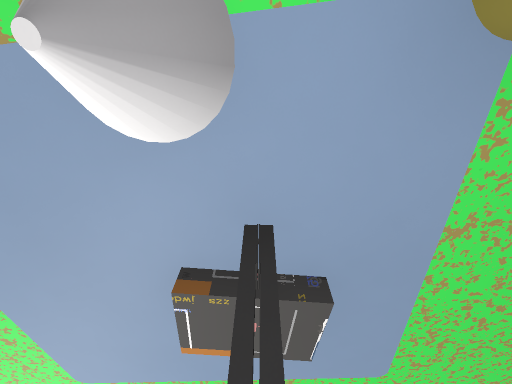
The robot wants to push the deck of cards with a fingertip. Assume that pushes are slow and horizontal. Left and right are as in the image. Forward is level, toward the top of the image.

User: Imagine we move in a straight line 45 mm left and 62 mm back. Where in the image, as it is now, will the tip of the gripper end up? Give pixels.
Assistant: (187, 311)

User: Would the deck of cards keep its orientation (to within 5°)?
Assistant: No

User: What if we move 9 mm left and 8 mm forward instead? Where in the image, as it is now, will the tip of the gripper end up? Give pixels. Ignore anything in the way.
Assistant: (240, 224)
